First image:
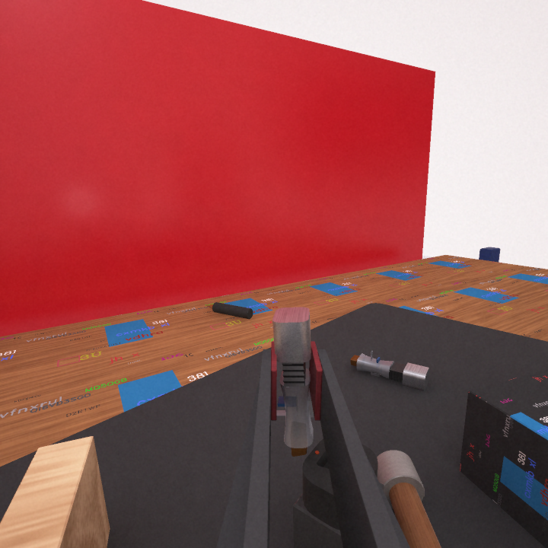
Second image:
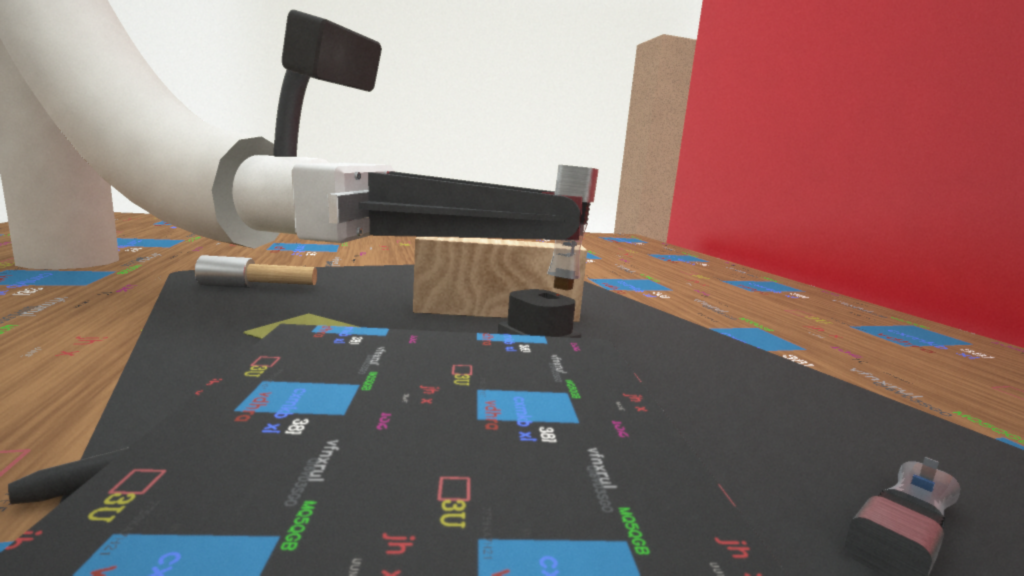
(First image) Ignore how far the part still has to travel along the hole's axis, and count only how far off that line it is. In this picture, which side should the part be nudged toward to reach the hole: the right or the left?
It should be nudged toward the right.

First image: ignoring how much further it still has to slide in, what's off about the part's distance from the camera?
it's too far

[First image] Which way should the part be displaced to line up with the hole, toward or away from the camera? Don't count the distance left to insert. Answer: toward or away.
toward

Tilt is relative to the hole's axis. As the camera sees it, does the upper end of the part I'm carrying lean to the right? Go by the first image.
No

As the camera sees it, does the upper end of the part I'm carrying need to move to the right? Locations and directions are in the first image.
Yes

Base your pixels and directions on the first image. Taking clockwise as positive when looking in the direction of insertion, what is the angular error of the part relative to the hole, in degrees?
-30°

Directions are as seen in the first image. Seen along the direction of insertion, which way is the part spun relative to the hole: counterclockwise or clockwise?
It's spun counterclockwise.

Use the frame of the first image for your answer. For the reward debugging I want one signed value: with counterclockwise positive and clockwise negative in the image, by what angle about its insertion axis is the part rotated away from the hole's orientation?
30°
